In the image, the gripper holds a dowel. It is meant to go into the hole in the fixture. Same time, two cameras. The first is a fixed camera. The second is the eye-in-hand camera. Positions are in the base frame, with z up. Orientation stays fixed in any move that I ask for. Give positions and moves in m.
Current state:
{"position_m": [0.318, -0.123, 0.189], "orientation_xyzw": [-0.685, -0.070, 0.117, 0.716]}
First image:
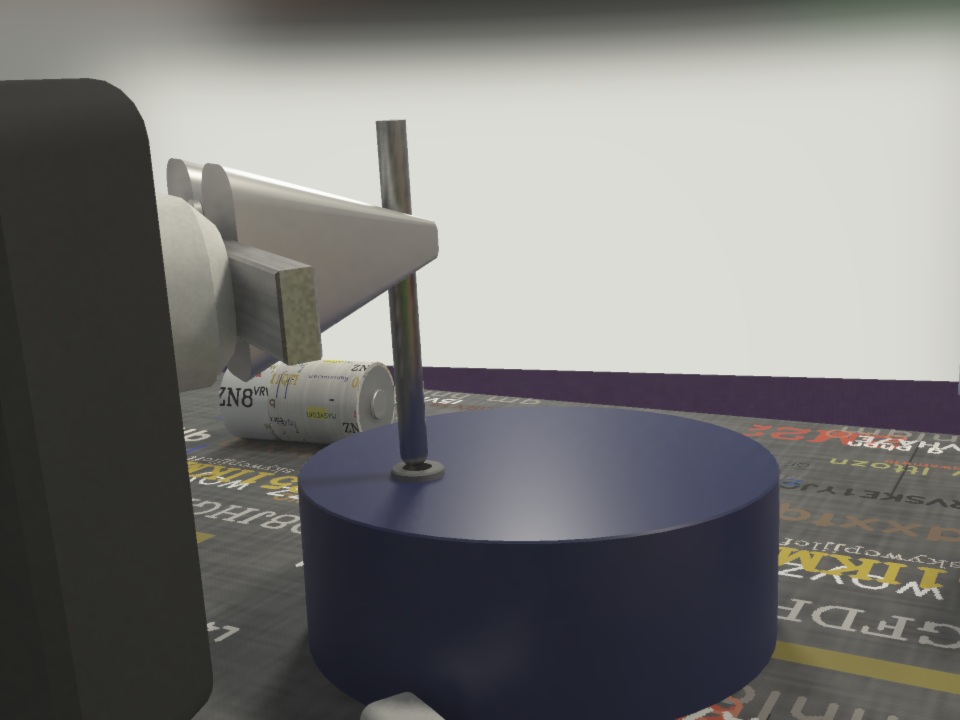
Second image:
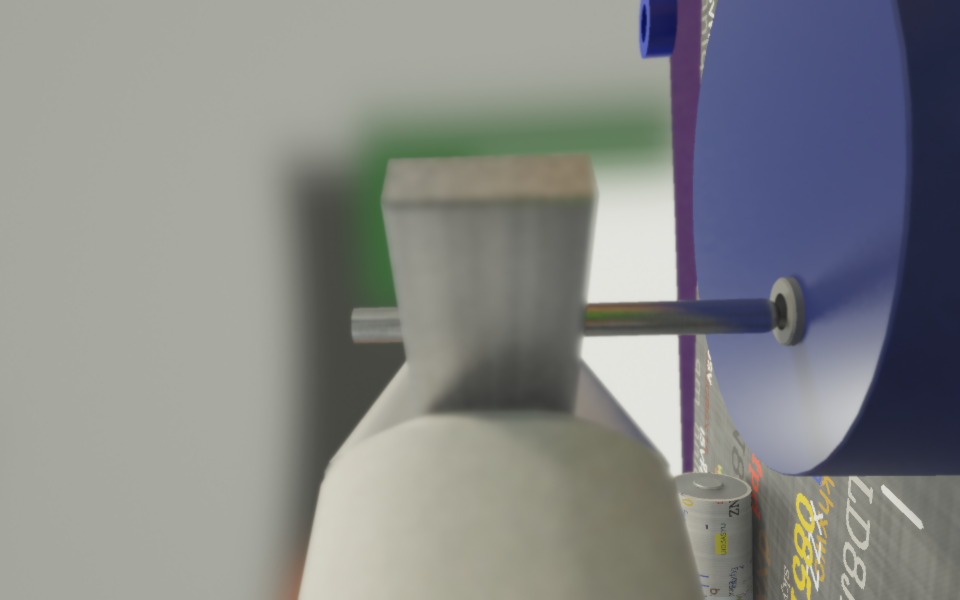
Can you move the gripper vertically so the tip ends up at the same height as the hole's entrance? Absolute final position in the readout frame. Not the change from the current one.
[0.318, -0.123, 0.189]
